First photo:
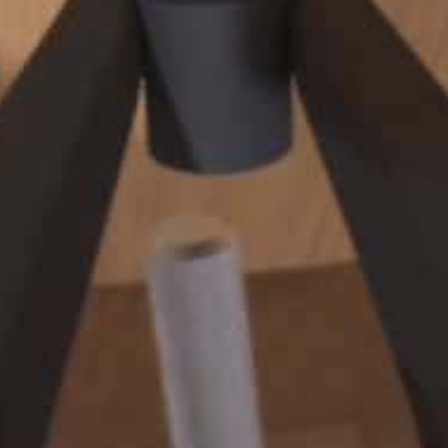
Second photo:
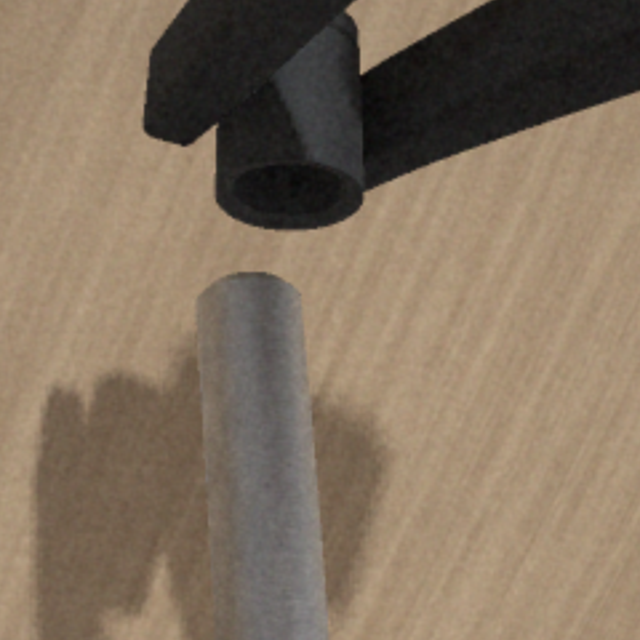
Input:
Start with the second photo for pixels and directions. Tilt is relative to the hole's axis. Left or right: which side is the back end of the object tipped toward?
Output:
Right
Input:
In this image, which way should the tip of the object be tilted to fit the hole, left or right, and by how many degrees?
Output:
Right, 5 degrees
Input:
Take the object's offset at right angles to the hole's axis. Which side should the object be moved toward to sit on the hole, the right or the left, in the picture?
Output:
right
